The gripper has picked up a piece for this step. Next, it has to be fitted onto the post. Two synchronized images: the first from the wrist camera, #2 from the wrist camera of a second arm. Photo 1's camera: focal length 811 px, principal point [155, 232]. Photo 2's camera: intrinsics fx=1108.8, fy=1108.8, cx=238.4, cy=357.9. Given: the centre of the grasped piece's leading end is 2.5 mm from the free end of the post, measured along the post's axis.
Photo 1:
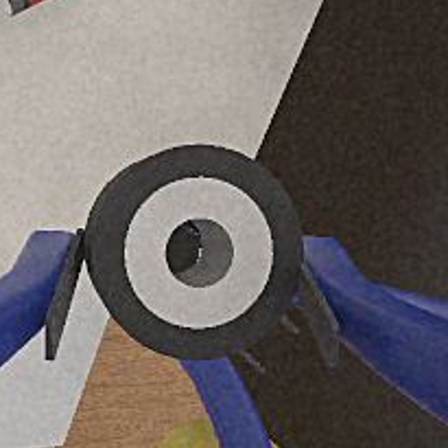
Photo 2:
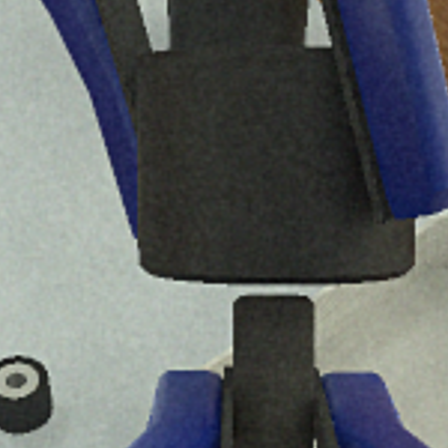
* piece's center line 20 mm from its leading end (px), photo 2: [277, 62]

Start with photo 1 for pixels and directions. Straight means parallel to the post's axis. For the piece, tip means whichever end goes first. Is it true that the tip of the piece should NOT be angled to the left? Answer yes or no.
yes

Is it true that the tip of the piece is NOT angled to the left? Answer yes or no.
no

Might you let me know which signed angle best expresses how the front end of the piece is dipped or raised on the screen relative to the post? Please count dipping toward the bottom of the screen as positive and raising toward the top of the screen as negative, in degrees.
-7°

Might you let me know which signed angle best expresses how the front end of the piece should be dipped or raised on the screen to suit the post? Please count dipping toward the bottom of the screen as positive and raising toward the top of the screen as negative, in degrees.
+7°
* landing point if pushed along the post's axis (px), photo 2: [275, 296]
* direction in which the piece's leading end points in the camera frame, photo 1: [-0.14, -0.04, 0.99]
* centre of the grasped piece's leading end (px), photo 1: [173, 244]
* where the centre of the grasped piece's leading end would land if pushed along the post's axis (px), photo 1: [173, 245]
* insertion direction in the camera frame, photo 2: [-0.01, 1.00, -0.01]
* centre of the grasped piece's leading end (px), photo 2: [275, 271]
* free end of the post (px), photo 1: [173, 247]
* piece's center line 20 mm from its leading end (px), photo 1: [199, 252]
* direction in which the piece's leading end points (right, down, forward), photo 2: [0.00, 0.98, 0.18]
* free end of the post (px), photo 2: [273, 296]

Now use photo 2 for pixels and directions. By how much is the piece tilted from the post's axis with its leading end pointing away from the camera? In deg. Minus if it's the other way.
11

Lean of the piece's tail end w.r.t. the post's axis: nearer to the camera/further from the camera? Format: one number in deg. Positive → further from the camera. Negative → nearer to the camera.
-11

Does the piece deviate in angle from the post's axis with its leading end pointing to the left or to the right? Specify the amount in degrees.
0°
